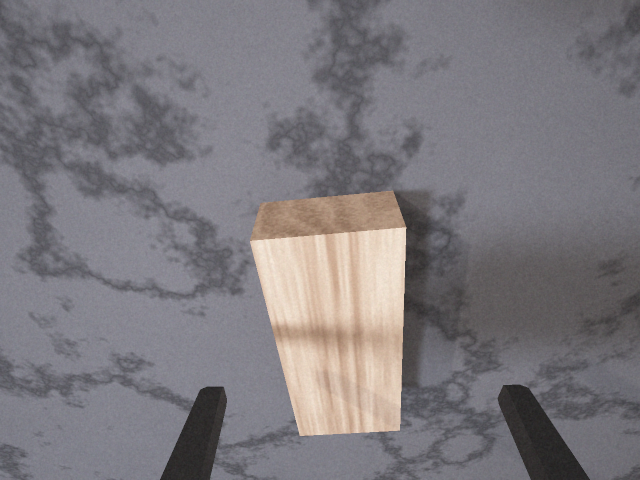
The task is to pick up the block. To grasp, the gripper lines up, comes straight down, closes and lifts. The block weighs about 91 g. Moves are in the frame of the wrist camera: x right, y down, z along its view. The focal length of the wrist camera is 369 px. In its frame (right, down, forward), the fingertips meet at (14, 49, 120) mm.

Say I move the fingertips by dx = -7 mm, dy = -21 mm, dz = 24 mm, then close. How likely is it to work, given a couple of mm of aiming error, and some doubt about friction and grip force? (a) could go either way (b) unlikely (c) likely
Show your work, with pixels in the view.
Open fingertips: (223, 314) and (452, 312)
Their height above the table: 21 mm
Way in: clear.
The fingers overlap it by 5 mm from their tips.
Width at the pads: 50 mm
Once gripped, the pads press on it about 5° from head-on.
Weight: about 91 g
Center of mass: (339, 331), 19 mm horizontally from the middle of where it's gripped
The pads can hold that.
Answer: c
